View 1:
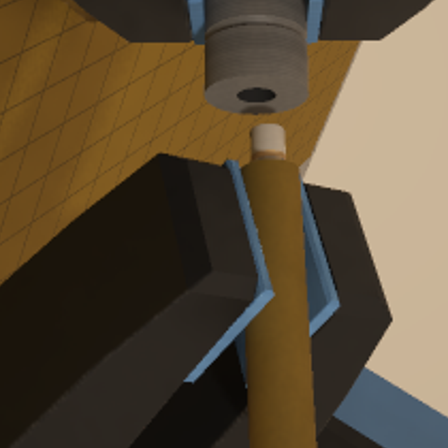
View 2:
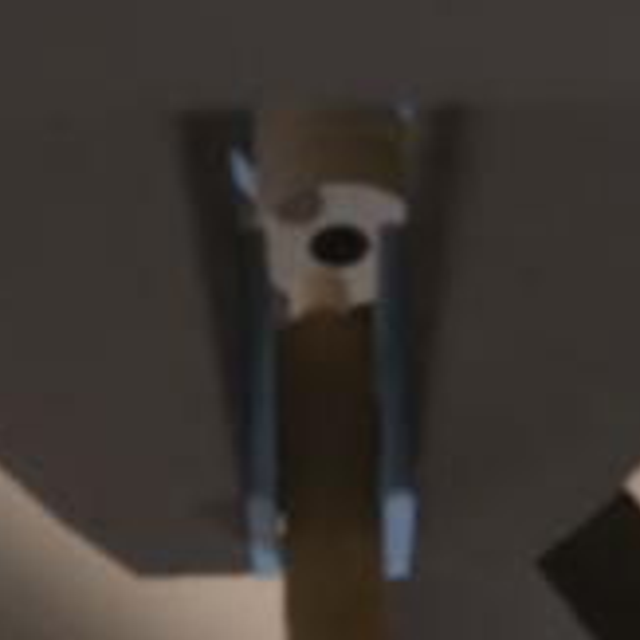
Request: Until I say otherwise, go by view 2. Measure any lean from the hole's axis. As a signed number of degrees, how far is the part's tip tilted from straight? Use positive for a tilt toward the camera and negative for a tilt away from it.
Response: +4°

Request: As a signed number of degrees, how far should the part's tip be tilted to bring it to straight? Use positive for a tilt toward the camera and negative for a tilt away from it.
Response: -4°

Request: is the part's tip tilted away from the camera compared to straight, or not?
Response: no

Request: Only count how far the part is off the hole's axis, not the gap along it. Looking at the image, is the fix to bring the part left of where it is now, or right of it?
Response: The fix is to bring it right.

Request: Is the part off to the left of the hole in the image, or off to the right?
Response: It's off to the left.
